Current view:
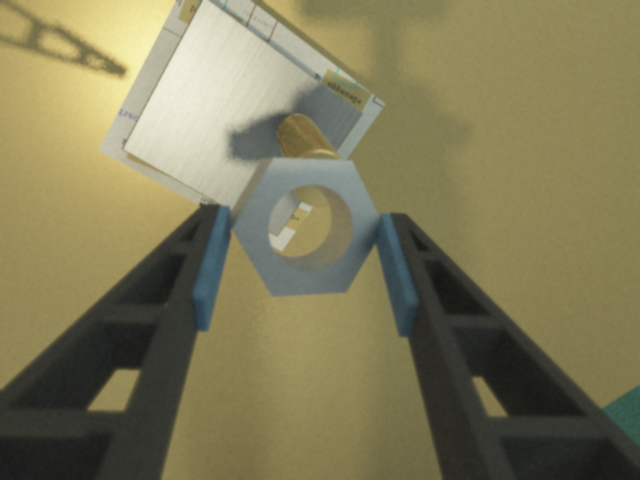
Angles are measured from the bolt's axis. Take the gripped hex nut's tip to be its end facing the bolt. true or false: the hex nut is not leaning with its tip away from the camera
false
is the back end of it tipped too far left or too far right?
right
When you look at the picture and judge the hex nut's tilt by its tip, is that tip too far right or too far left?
The tip is too far left.
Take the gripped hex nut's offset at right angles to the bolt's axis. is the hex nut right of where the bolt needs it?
no
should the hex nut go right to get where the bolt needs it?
yes
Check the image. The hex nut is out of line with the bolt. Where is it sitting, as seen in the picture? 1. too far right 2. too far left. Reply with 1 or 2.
2
